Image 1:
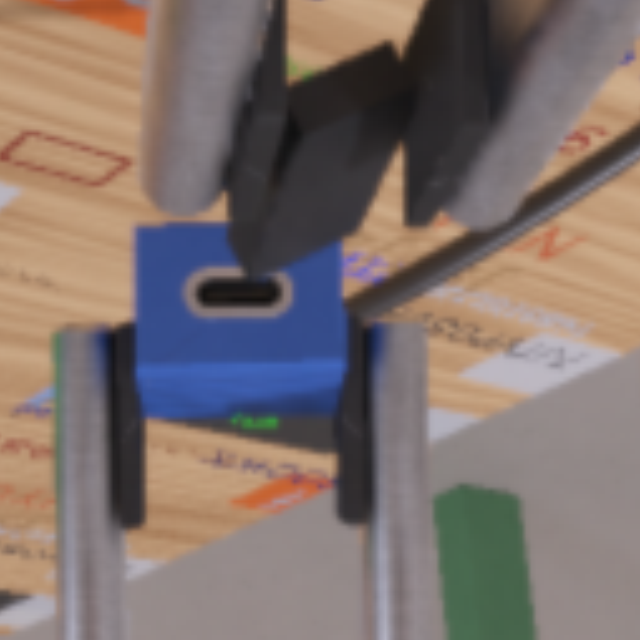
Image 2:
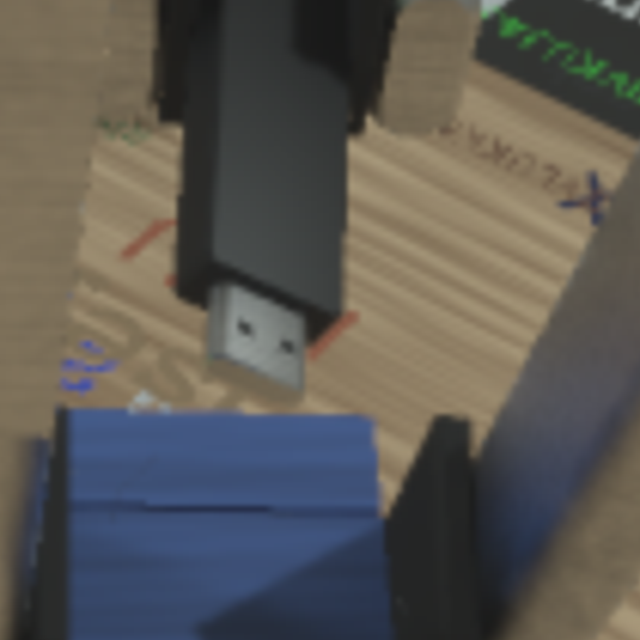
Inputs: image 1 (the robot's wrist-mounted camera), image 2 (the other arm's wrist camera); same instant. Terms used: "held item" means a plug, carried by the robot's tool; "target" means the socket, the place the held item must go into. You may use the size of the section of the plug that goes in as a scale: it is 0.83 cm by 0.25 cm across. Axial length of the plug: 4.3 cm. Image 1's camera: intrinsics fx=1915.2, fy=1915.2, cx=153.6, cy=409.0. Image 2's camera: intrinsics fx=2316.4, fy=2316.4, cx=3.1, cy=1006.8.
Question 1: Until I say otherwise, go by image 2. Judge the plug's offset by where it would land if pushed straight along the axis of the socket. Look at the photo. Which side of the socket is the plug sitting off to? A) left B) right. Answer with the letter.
B

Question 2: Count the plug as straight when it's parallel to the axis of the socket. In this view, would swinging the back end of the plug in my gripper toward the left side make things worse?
No

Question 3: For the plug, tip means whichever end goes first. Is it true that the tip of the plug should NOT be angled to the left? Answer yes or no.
yes

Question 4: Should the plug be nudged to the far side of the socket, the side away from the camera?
No

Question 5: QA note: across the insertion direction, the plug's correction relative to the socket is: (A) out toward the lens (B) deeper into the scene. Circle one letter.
A
